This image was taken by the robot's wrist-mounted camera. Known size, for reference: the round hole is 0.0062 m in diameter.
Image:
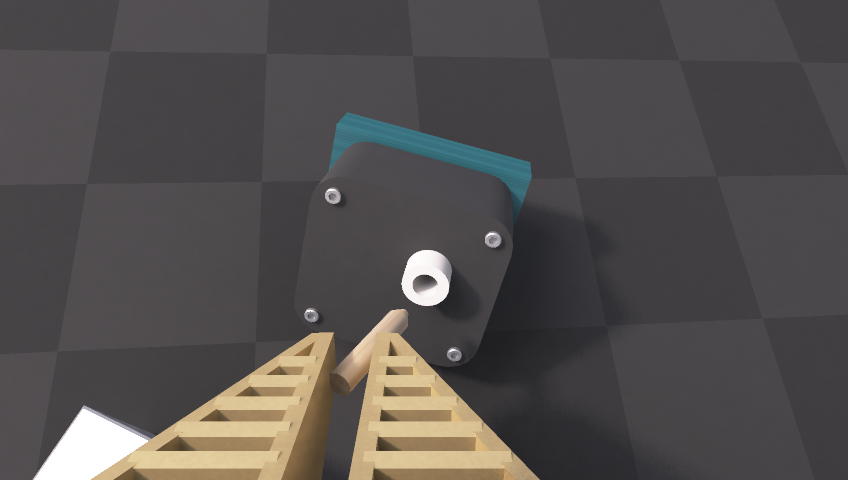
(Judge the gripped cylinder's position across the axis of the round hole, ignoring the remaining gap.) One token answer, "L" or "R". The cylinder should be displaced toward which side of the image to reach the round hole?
R
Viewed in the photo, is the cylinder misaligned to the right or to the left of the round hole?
Left
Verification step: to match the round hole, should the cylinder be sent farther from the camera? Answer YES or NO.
NO
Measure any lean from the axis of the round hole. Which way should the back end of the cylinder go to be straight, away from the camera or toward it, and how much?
Toward the camera, 5 degrees.
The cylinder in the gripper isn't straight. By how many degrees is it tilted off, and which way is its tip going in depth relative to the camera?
5°, tip toward the camera
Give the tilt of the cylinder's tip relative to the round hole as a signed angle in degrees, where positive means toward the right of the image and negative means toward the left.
+18°
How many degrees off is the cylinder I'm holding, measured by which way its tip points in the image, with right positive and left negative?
18°
